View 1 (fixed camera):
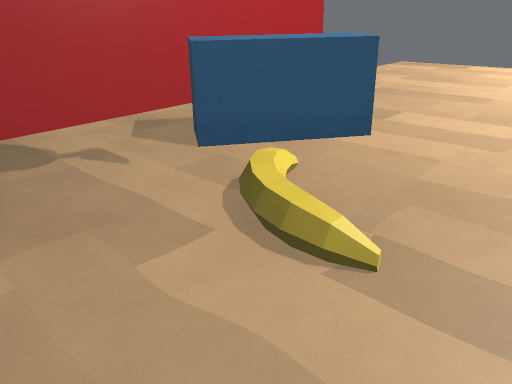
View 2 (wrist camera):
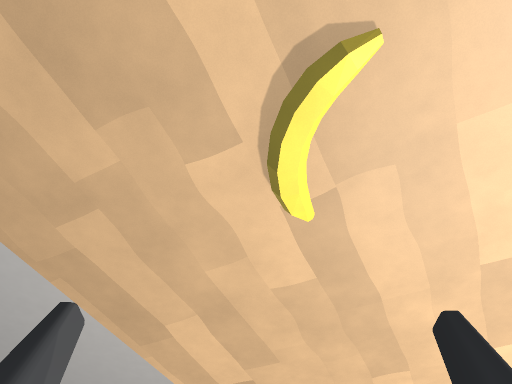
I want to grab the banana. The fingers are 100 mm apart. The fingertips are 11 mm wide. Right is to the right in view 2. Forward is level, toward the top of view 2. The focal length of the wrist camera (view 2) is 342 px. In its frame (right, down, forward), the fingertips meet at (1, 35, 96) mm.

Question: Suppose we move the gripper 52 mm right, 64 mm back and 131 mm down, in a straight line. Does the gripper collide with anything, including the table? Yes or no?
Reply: No

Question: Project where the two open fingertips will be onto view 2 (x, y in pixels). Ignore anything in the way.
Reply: (263, 205) and (406, 208)

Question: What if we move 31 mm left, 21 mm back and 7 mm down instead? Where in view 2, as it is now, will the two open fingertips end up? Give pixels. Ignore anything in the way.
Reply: (17, 331) and (314, 338)
